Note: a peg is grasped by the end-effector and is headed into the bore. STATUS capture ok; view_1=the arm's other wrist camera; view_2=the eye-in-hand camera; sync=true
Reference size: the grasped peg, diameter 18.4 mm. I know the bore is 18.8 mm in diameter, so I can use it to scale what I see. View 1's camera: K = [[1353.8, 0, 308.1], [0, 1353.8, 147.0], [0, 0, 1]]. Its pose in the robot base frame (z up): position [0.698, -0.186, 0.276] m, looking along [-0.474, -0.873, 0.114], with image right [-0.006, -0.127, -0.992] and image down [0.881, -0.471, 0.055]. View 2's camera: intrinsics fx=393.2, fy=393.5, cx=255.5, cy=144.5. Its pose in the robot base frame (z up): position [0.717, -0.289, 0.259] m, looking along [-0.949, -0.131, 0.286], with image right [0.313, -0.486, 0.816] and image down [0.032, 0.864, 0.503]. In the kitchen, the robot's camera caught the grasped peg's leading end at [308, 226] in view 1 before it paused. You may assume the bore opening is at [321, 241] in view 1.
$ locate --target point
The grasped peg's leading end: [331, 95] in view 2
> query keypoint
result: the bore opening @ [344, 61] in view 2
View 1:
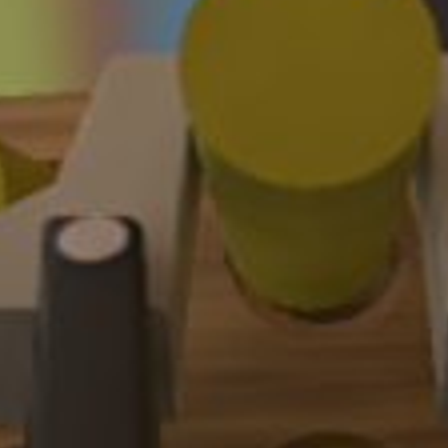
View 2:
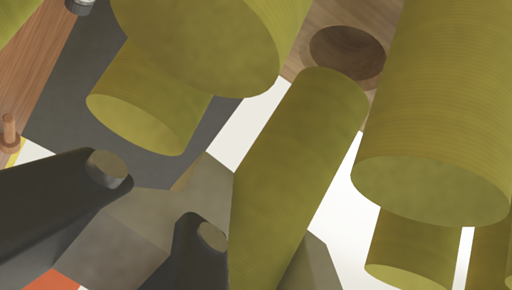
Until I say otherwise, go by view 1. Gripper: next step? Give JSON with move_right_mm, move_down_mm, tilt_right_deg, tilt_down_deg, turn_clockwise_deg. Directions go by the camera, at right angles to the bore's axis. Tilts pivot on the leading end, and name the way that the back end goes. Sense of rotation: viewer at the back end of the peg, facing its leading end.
{"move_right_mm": 0.3, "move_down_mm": 0.5, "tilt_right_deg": -7, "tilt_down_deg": 4, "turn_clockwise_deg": 0}
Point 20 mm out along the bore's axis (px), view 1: [299, 217]
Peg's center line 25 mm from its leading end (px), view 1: [308, 169]
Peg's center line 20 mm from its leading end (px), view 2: [290, 165]
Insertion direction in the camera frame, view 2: [0.37, -0.83, 0.41]
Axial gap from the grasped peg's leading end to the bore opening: 10 mm
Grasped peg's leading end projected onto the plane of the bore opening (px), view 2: [343, 62]
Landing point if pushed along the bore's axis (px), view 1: [319, 237]

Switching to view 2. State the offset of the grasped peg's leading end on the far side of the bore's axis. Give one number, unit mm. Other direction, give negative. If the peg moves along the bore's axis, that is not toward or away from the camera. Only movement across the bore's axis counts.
1
